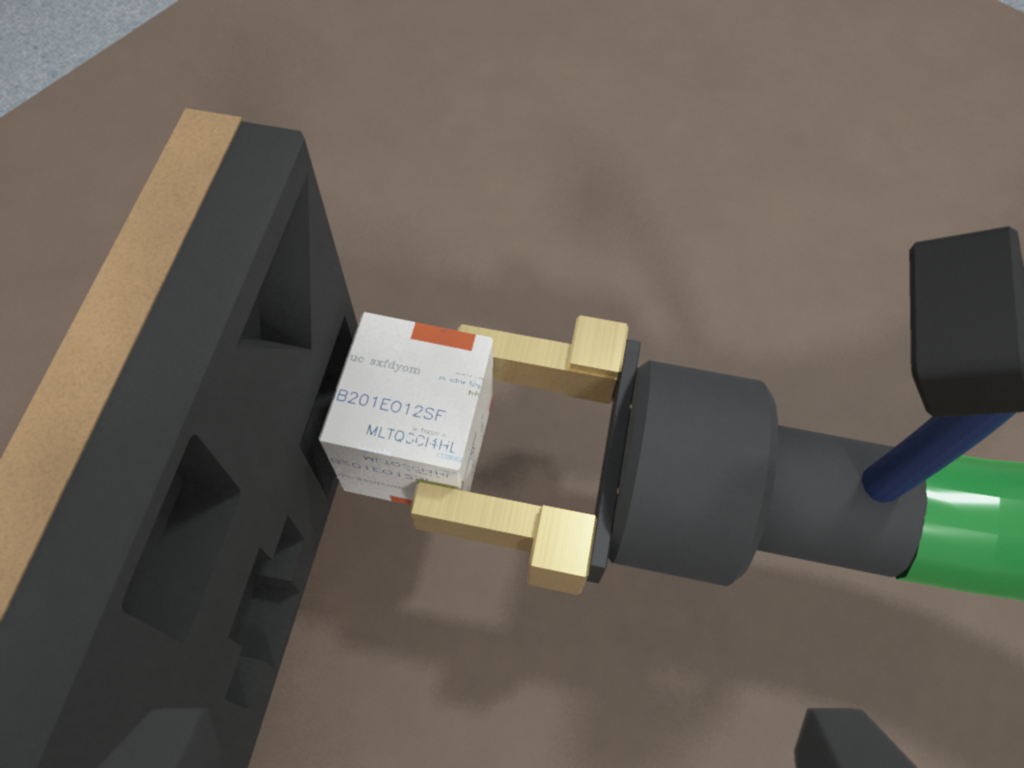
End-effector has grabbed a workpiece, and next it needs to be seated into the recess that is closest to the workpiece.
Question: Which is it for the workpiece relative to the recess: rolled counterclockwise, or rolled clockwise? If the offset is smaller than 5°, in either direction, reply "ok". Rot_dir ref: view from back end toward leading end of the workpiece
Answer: ok
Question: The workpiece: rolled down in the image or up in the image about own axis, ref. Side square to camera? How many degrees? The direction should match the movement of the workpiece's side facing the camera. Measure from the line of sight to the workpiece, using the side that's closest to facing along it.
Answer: up, 22°
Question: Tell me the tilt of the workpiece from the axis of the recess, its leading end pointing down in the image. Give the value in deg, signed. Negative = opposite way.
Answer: -1
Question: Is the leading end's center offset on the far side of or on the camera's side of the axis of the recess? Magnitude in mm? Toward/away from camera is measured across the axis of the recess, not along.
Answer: camera's side, 2.7 mm
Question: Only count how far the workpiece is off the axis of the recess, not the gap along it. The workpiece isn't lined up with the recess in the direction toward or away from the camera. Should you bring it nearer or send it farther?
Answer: Farther
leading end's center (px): (351, 404)
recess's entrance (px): (335, 409)
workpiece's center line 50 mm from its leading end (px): (475, 430)
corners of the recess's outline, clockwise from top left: (344, 314), (365, 381), (327, 498), (298, 445)
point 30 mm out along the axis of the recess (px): (409, 424)
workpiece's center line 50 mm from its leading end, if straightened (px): (476, 428)
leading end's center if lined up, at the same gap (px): (351, 413)
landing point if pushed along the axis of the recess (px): (335, 401)
